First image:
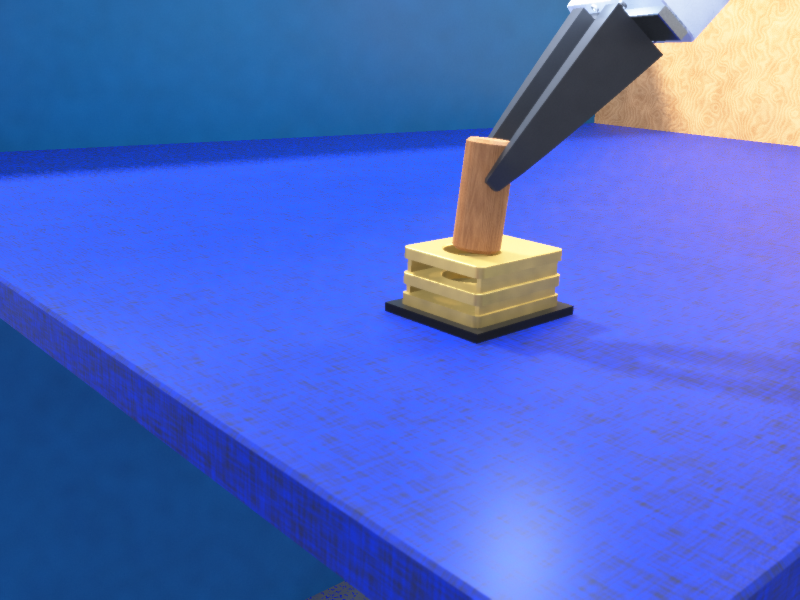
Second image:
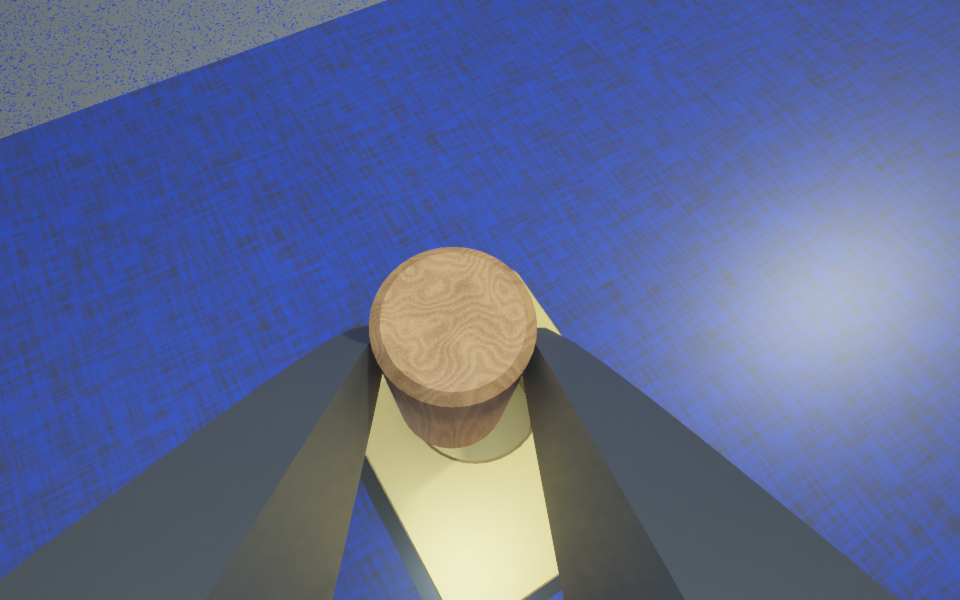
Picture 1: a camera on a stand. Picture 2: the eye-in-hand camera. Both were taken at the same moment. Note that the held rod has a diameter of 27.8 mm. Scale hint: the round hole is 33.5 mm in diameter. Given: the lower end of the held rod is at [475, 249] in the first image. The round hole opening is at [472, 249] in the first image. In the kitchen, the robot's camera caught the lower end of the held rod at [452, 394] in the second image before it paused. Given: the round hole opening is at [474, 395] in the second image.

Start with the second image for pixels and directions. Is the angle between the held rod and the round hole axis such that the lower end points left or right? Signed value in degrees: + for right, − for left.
-1

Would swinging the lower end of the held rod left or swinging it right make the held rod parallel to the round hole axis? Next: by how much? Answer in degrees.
right, 1°

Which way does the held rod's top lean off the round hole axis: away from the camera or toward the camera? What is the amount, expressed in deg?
toward, 5°

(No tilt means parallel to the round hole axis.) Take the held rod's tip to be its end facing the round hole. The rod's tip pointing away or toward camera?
away

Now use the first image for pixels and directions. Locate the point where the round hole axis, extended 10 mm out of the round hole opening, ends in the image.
[473, 232]

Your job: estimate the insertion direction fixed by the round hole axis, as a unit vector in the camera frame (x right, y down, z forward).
[-0.04, 0.96, 0.29]

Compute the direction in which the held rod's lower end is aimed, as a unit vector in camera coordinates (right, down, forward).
[-0.12, 0.96, 0.25]

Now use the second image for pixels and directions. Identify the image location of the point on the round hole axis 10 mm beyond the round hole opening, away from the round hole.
[475, 383]

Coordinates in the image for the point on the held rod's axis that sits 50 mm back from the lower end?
[453, 340]

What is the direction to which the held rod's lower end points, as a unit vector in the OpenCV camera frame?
[-0.05, 0.34, 0.94]

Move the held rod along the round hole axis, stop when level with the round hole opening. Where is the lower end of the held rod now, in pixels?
[452, 395]

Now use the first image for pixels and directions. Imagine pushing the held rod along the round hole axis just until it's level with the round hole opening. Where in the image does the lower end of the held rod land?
[475, 251]
